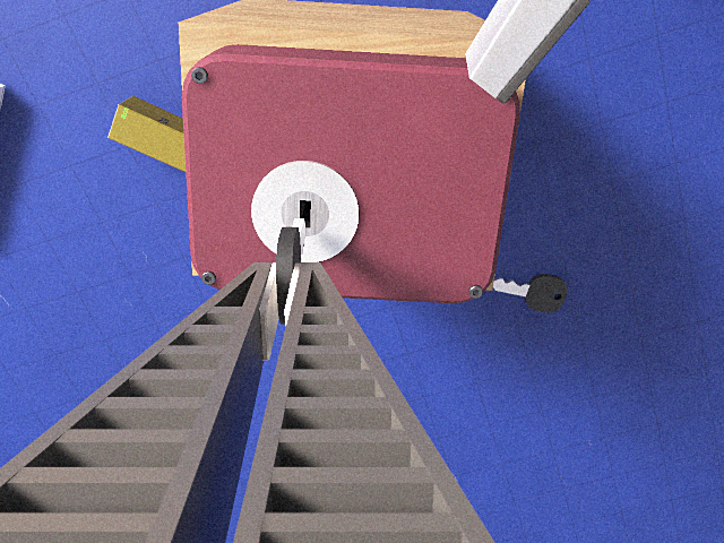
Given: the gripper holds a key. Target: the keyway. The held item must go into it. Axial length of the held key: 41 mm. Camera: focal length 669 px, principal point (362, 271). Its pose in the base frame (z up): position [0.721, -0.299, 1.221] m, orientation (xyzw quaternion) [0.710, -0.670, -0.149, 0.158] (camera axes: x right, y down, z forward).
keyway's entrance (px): (305, 214)
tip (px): (300, 227)
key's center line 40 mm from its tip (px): (285, 293)
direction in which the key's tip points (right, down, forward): [0.00, -0.42, 0.91]

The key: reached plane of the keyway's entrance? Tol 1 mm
no
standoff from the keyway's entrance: 4.6 mm

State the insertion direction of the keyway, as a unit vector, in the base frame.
[0.00, 0.00, -1.00]

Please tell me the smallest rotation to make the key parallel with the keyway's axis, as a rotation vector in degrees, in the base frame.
[0, 0, 0]

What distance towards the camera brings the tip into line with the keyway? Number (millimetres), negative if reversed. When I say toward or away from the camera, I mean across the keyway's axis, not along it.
2.4

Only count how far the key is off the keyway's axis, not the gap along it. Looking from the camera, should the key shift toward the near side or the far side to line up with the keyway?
Near side

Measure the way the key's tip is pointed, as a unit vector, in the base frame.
[0.00, 0.00, -1.00]

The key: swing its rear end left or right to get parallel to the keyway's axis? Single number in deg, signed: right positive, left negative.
0
